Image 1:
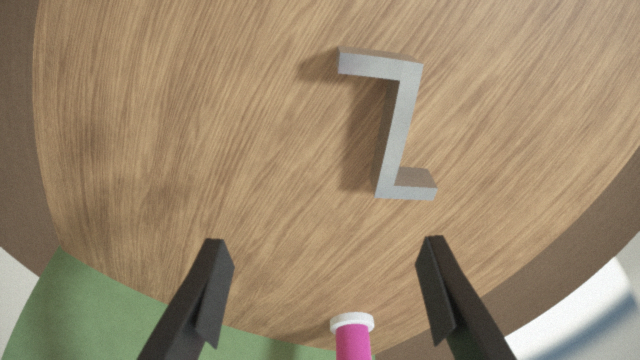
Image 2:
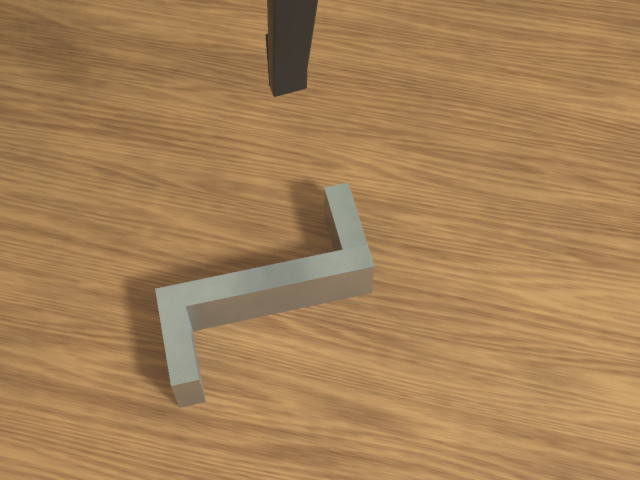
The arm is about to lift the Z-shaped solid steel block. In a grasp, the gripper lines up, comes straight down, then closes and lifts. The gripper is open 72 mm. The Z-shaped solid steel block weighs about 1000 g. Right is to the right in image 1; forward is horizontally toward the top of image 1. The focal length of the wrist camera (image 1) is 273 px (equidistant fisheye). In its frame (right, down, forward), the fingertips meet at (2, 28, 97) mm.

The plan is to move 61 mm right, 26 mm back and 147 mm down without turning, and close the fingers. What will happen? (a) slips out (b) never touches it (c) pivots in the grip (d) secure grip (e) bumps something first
d
